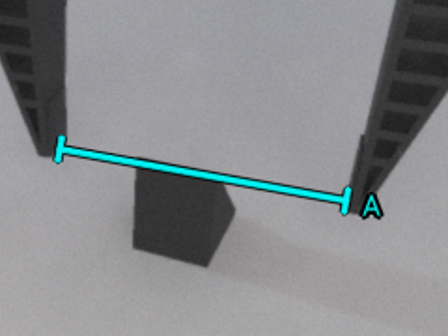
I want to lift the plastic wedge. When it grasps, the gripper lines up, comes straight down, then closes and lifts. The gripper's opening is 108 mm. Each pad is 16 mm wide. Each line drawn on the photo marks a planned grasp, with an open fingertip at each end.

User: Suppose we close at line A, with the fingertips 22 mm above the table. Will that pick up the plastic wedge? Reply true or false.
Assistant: false
